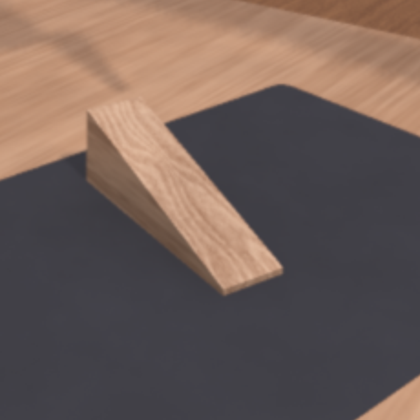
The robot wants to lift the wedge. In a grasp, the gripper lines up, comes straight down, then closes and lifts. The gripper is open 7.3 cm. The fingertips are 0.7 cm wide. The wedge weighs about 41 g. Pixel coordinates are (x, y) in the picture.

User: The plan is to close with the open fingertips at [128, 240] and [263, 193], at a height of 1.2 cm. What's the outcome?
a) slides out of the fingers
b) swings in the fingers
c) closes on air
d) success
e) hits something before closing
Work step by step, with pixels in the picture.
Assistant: Way in: clear.
The fingers overlap it by 0.4 cm from their tips.
Width at the pads: 2.9 cm
Once gripped, the pads press on it head-on.
Weight: about 41 g
Center of mass: [157, 183], 3.3 cm horizontally from the middle of where it's gripped
The pads can hold that.
Answer: d
